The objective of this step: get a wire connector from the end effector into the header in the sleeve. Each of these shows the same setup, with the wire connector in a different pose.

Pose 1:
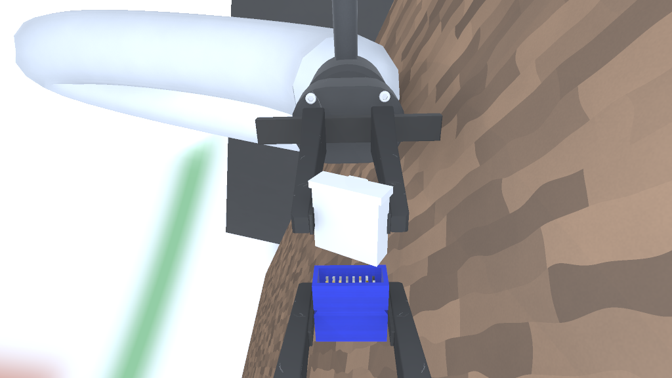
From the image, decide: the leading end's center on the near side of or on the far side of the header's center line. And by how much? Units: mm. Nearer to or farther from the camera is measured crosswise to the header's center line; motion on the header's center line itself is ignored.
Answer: near side, 3.6 mm

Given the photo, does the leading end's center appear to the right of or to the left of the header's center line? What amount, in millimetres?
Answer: right, 0.2 mm

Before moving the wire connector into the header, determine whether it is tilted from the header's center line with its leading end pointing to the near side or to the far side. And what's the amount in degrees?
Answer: far side, 1 deg

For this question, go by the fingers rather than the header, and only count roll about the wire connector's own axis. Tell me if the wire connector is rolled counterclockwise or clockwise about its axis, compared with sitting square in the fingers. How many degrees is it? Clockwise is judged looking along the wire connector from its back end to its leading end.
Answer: clockwise, 30 deg

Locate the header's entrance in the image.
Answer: (350, 275)

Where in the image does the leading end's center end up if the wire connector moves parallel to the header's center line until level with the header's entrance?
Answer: (350, 283)

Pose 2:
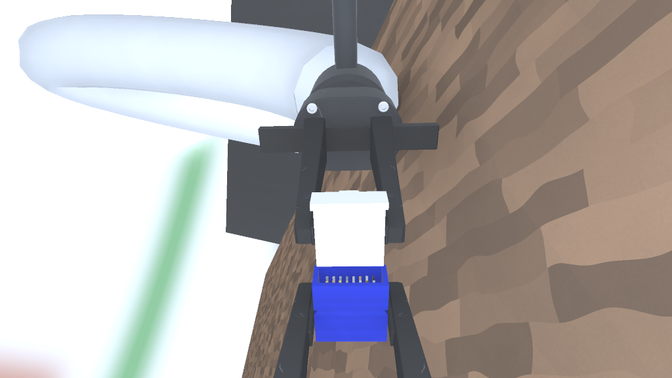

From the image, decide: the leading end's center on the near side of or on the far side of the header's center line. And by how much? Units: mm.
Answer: 0.0 mm

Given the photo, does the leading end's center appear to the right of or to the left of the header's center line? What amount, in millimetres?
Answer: 0.0 mm

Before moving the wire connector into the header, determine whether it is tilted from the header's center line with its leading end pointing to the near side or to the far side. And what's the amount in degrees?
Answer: 0 deg

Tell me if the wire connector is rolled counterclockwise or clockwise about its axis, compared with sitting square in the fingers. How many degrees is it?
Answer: 0 deg

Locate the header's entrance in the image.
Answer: (350, 275)

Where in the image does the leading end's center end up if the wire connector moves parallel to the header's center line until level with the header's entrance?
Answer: (350, 275)
